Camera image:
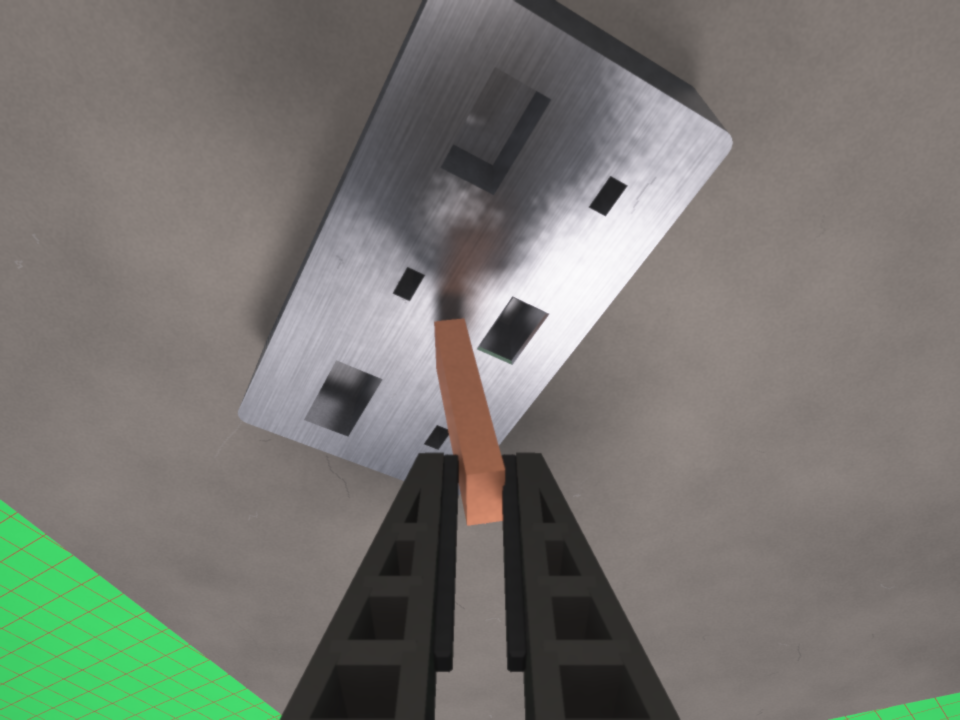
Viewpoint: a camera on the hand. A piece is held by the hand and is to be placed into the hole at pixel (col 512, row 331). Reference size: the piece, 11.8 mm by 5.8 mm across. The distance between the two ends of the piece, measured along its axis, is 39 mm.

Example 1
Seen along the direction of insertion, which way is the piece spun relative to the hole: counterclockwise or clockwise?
It's spun counterclockwise.
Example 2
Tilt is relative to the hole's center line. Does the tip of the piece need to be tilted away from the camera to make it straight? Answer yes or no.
yes
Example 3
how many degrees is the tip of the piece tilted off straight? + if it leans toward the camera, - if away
+2°
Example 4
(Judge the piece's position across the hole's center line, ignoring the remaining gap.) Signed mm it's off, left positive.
12.3 mm
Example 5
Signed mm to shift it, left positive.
-12.3 mm
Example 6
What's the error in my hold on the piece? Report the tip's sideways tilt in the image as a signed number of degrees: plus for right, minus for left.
-10°
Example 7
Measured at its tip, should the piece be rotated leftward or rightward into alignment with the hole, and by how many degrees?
Rightward, 10°
